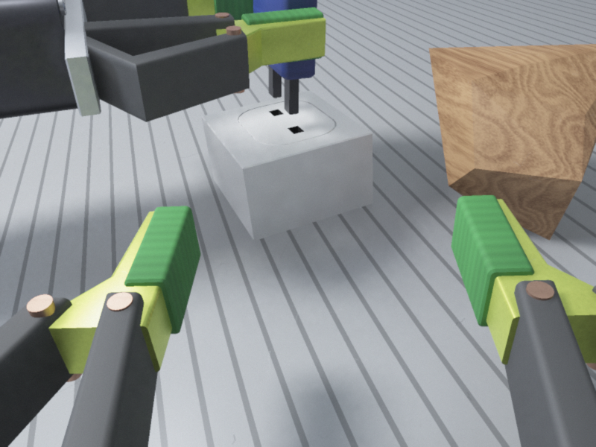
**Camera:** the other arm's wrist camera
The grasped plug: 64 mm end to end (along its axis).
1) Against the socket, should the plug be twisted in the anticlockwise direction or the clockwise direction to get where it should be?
anticlockwise
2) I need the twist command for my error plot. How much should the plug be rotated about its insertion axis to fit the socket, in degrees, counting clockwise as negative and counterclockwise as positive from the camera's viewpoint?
4°
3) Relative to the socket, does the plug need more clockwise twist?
No.
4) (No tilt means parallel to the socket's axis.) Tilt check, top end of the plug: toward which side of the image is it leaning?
Right
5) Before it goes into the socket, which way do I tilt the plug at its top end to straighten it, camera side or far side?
Camera side
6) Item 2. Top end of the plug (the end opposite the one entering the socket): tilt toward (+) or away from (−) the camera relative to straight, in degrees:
-2°
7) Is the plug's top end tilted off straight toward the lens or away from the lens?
Away from the lens, 2 degrees.
